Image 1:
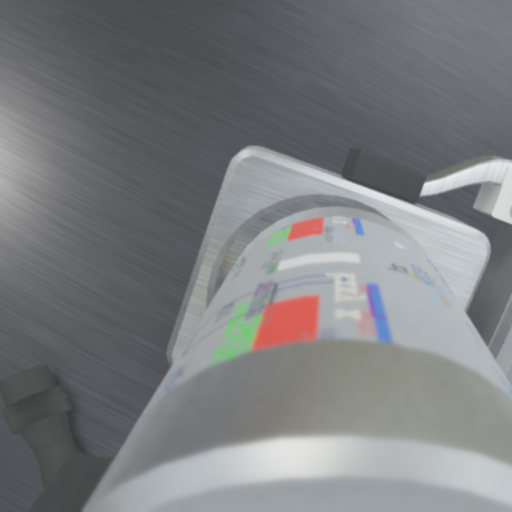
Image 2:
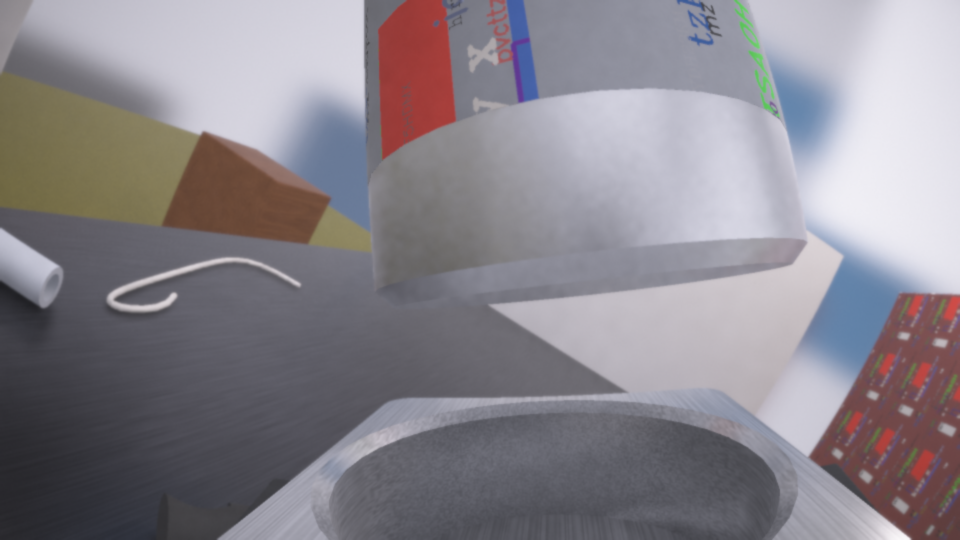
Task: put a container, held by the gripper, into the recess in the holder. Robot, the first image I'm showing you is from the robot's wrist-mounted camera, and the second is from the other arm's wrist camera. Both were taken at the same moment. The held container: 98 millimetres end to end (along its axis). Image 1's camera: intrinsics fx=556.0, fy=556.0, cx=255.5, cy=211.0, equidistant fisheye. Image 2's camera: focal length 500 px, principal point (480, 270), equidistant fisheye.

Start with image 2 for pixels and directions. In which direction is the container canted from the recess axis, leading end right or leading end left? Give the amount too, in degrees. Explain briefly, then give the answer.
Leading end at (593, 290)
30 mm back along its center line: (564, 75)
If it were straight, that would be at (577, 66)
The difference has a component of 13.7 px left
At about 7.23 px/mm, that's 13.7 / 7.23 = 1.9 mm
Its tail end leans asin(1.9 / 30) = 4° that way, so its leading end points right
So: right, 4°

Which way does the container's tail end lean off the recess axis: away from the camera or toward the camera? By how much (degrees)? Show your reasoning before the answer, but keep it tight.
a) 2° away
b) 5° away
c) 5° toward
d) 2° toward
Leading end at (593, 290)
30 mm back along its center line: (564, 75)
If it were straight, that would be at (577, 66)
The difference has a component of 7.2 px away from the camera
At about 2.64 px/mm, that's 7.2 / 2.64 = 2.7 mm
Its tail end leans asin(2.7 / 30) = 5° that way, so its leading end points toward the camera
So: b
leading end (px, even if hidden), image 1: (333, 314)
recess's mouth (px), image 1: (317, 304)
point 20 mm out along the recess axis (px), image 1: (323, 329)
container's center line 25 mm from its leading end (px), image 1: (334, 357)
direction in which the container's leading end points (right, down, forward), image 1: [0.13, -0.18, 0.98]
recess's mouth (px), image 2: (554, 463)
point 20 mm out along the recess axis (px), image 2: (550, 317)
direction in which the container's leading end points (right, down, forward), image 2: [0.09, 0.99, -0.09]
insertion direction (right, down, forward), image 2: [0.05, 1.00, 0.01]
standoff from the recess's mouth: 23.3 mm
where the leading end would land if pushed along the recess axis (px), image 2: (596, 461)
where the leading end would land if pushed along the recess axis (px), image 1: (324, 287)
